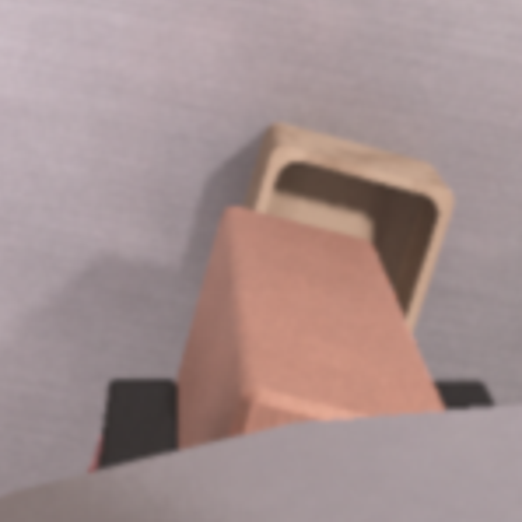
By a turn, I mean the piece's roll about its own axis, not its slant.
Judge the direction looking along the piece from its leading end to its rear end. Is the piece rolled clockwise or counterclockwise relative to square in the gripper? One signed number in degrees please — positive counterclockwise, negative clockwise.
14
